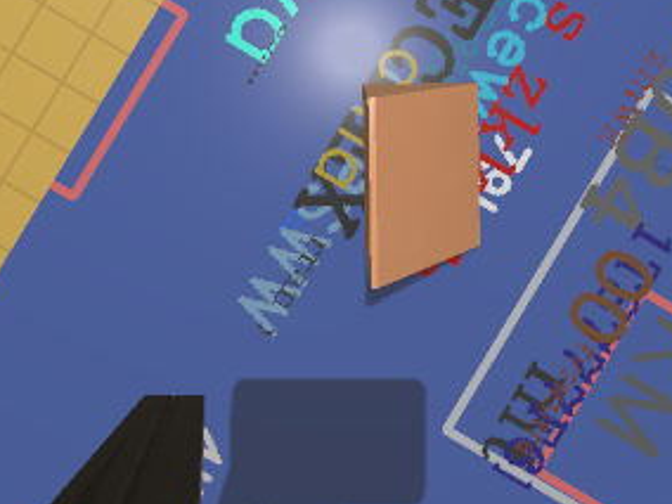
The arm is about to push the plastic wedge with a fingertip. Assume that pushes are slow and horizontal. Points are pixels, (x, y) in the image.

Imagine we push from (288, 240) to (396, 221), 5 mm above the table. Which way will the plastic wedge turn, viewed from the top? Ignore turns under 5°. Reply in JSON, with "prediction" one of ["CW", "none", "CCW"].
{"prediction": "CCW"}
